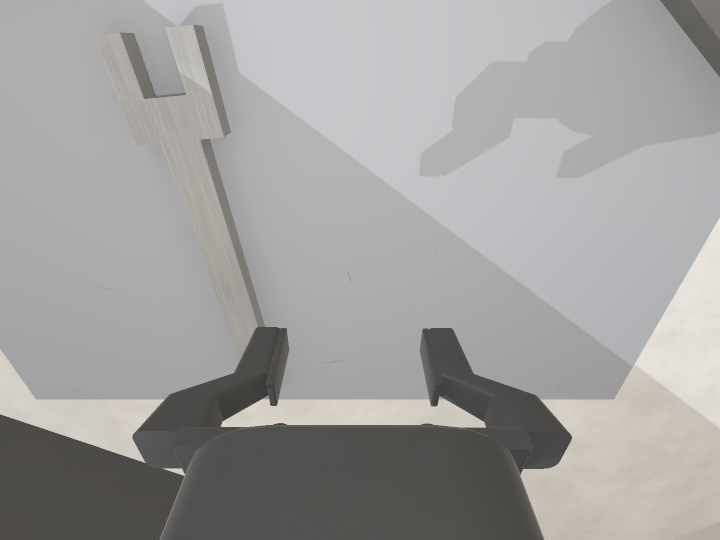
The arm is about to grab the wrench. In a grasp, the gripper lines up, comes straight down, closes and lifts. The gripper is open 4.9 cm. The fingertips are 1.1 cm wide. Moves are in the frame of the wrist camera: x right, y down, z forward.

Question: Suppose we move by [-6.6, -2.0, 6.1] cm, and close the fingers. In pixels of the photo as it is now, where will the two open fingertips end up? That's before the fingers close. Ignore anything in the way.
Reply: [186, 280] and [278, 281]

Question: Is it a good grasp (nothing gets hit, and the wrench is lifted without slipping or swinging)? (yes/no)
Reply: yes

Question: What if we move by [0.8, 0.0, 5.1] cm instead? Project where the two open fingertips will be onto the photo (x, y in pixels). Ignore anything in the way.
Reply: [323, 319] and [419, 320]

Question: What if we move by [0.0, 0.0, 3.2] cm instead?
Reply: [302, 325] and [409, 325]

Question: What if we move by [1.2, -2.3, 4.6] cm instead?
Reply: [329, 273] and [428, 274]

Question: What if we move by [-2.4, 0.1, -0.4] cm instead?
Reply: [218, 344] and [355, 344]

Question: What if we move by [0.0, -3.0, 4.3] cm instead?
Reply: [305, 261] and [406, 261]
